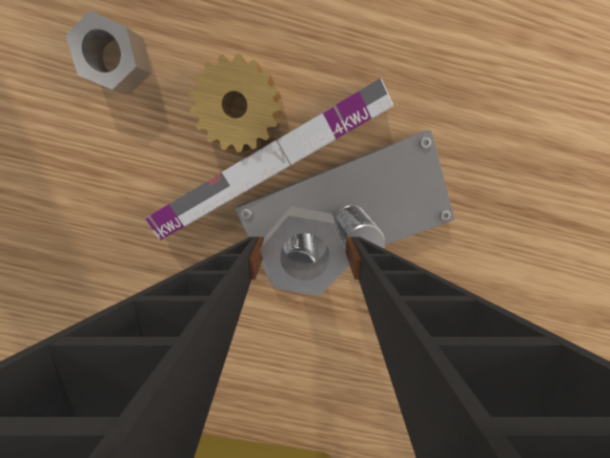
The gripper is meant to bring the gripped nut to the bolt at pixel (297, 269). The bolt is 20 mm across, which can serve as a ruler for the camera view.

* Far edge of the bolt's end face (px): (297, 285)
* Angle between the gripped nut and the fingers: 0°
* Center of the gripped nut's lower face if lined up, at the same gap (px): (297, 274)
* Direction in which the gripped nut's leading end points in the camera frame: [0.00, -0.28, 0.96]
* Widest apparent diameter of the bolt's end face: 37 px
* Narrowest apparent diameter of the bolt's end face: 34 px
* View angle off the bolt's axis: 24°
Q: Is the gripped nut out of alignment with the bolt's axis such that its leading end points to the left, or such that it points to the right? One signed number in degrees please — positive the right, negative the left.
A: 0
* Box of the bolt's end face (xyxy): [279, 252, 315, 285]
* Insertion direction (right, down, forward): [0.00, -0.28, 0.96]
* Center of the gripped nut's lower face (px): (304, 243)
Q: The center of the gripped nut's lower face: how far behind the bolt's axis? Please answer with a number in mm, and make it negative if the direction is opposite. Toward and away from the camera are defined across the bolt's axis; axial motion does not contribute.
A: -15.7
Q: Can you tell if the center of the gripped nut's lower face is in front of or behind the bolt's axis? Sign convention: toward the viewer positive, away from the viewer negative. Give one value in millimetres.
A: 15.7
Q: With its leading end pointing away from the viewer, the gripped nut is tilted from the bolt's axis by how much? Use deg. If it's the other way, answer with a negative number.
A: 0
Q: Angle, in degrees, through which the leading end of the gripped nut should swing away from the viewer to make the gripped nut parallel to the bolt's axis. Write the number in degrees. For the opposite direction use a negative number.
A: 0
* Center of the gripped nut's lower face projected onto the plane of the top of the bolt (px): (304, 239)
